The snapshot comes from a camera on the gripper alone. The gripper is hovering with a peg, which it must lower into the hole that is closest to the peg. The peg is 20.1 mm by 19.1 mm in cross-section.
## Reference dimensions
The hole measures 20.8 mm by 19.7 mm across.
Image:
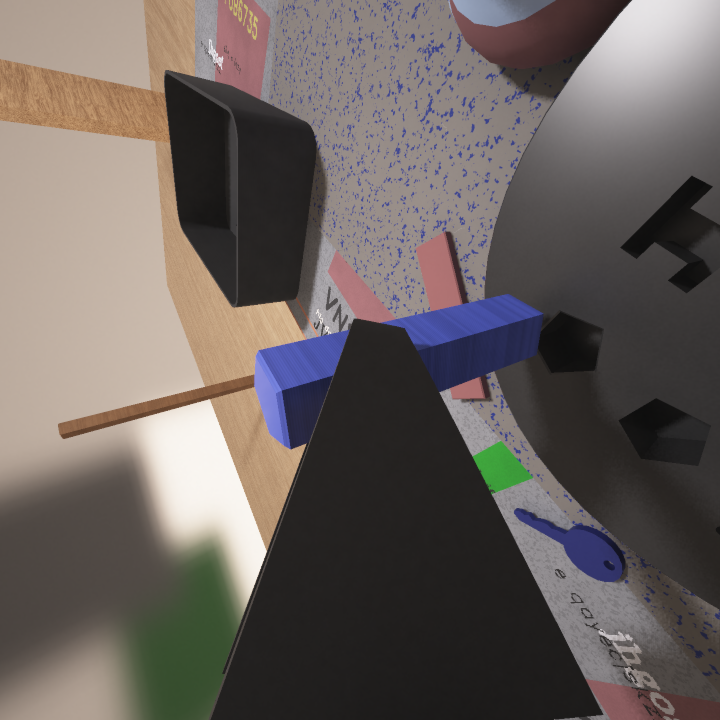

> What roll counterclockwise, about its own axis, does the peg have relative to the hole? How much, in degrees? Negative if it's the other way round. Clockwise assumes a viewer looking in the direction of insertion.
-4
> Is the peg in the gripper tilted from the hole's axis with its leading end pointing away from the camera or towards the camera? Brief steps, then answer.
If it were straight, the peg would be seen about 30° from end-on
It's seen about 36° from end-on
Its rear end leans 36 - 30 = 6° away from the camera, so its leading end points towards the camera
Answer: Towards
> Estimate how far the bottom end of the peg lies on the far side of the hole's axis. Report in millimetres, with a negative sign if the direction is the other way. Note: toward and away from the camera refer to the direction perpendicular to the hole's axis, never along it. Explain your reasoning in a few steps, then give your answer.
Leading end at (515, 327), hole at (566, 345)
Gap along the axis ≈ 15.3 mm
Pushed straight in, it lands at (539, 319)
Its miss has a component of 13.6 px away from the camera
Scale that way ≈ 3.17 px/mm
Offset = 13.6 / 3.17 = 4.3 mm
Answer: 4.3
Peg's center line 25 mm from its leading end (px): (457, 345)
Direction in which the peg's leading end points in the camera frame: [0.85, -0.24, 0.47]
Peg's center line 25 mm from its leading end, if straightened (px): (465, 342)
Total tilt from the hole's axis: 6°
